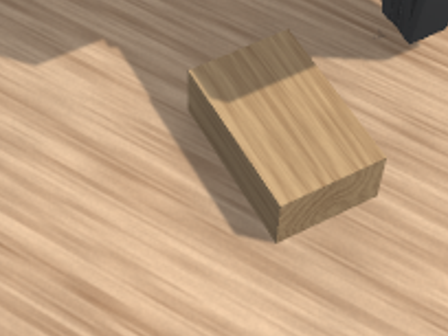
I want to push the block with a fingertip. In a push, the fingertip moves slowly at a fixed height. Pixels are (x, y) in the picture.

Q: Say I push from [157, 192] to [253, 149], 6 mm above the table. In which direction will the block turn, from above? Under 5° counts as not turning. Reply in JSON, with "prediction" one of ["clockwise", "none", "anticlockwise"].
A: {"prediction": "none"}
